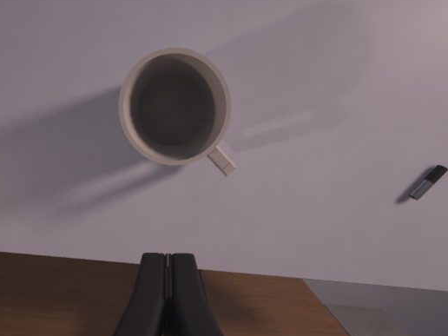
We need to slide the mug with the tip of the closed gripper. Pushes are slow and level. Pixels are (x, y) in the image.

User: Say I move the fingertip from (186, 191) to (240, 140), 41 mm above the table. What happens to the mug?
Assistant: It slides, and turns counterclockwise by about 35° (seen from above).
